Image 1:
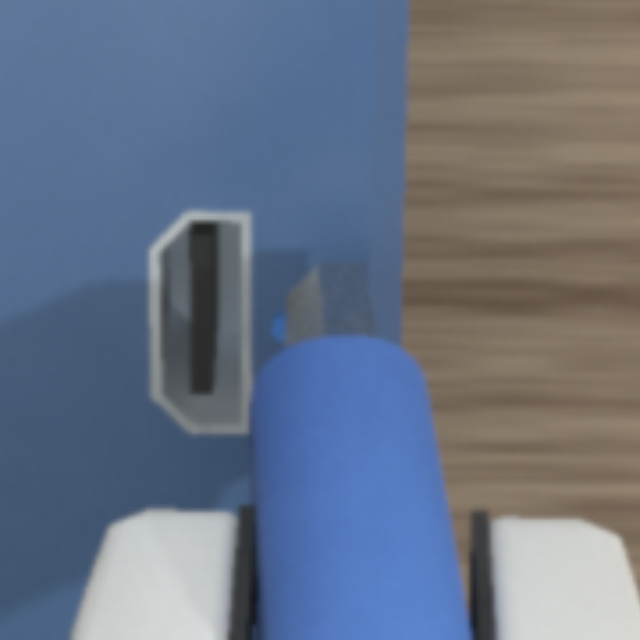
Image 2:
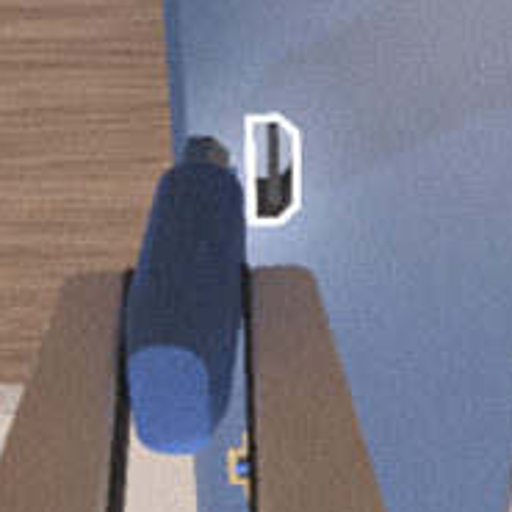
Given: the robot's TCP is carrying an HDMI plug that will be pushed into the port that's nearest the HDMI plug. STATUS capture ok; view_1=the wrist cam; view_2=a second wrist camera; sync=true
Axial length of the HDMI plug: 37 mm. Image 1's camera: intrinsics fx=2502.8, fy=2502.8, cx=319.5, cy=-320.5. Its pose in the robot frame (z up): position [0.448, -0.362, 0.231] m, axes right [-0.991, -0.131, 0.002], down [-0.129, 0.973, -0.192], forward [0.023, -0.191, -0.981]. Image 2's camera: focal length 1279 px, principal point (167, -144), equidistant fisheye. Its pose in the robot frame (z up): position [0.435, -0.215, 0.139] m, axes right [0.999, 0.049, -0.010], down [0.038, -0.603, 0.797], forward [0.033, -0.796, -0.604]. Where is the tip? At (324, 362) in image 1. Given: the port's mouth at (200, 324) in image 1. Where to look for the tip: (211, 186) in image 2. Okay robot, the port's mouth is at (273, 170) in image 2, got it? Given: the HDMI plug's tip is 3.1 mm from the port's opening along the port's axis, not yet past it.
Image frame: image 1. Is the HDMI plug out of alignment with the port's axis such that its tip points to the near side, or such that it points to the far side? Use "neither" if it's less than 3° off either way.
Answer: neither
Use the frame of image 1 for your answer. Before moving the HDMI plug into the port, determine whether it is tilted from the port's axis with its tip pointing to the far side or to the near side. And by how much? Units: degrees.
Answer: 1.7° to the near side
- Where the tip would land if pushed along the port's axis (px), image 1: (324, 329)
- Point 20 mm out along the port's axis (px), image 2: (277, 278)
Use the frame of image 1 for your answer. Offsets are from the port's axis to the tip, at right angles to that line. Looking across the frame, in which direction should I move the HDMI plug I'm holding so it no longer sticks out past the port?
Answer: To the left.
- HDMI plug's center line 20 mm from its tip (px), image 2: (191, 292)
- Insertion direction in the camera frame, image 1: [0.00, -0.36, 0.93]
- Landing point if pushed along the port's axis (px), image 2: (211, 170)
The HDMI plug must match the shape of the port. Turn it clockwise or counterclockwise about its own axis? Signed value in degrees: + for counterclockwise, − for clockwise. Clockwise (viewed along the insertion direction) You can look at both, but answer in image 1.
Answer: -0.2
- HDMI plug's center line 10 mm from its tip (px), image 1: (338, 481)
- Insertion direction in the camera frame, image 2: [0.05, -0.35, 0.94]
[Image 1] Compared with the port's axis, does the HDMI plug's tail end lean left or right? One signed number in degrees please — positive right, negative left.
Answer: 4.7
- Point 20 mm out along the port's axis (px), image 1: (182, 560)
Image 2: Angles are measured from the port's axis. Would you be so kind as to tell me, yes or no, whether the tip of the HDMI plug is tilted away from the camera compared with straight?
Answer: Yes
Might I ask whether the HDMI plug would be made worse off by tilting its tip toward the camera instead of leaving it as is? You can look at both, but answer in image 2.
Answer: No
